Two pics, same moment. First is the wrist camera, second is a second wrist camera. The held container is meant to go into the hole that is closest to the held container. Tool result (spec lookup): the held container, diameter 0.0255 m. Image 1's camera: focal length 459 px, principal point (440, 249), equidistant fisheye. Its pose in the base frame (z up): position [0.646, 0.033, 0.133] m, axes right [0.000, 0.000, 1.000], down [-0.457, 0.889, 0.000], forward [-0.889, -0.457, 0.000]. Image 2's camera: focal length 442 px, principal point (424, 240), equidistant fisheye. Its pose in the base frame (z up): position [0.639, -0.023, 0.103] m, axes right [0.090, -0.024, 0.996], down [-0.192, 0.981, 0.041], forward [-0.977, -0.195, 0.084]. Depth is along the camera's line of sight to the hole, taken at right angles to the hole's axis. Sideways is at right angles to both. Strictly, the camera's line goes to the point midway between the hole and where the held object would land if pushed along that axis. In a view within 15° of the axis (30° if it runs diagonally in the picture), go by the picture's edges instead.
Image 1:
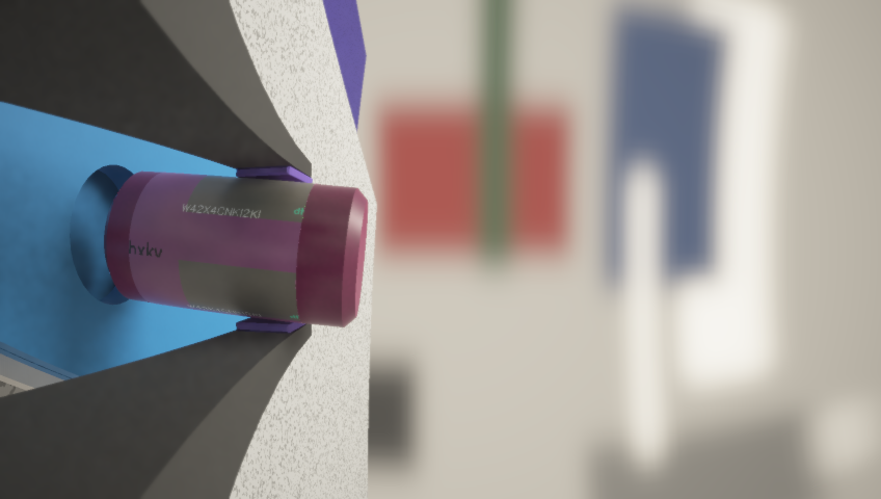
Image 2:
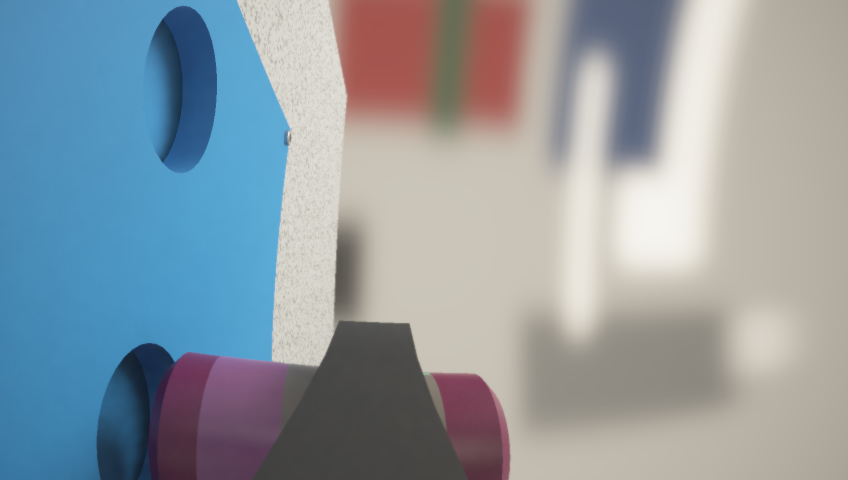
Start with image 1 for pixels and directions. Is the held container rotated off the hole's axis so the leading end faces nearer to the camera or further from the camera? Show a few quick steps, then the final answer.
If it were straight, the held container would be seen about 52° from end-on
It's seen about 58° from end-on
Its rear end leans 58 - 52 = 6° further from the camera, so its leading end points nearer to the camera
Final answer: nearer

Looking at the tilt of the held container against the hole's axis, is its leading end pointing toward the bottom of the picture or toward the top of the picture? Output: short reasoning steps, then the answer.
Leading end at (133, 234)
30 mm back along its center line: (270, 249)
If it were straight, that would be at (265, 233)
The difference has a component of 16.8 px toward the bottom of the picture
At about 5.55 px/mm, that's 16.8 / 5.55 = 3.0 mm
Its rear end leans asin(3.0 / 30) = 6° that way, so its leading end points toward the top of the picture
Final answer: up

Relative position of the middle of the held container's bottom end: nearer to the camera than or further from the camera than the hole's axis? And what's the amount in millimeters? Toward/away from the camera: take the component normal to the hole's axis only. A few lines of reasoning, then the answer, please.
Image 1: leading end at (133, 234), hole at (116, 234)
Image 2: leading end at (173, 433), hole at (149, 435)
Let g be the gap along the axis, d the offset away from image 1's camera, and s the offset downward in image 1
s ≈ 0.1 mm
In image 1 it looks 3.6 mm out along the axis: 0.76 g + 0.65 d = 3.6
In image 2 it looks -0.9 mm across the axis (down is positive): -0.73 d + 0.68 s = -0.9
Solving: g = 3.6 mm, d = 1.3 mm
Final answer: 1.3 mm further
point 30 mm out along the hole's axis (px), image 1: (243, 232)
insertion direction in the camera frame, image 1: [-1.00, 0.00, 0.00]
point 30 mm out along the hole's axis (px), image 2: (347, 460)
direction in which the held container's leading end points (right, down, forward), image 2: [-0.97, -0.10, -0.22]
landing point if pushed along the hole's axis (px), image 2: (152, 429)
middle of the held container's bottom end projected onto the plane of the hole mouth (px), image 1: (120, 235)

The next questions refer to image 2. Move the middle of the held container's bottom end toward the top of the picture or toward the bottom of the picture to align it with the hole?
down

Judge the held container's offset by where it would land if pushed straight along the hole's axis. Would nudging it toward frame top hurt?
Yes
